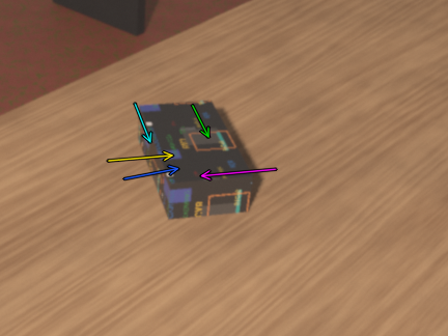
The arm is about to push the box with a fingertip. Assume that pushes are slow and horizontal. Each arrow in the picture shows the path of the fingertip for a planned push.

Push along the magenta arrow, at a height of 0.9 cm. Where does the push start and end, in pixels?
From (275, 169) to (201, 175)

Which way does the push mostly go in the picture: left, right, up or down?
left

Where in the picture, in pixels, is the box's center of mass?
(191, 156)

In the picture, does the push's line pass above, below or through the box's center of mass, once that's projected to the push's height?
Below it

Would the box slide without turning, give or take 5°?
No
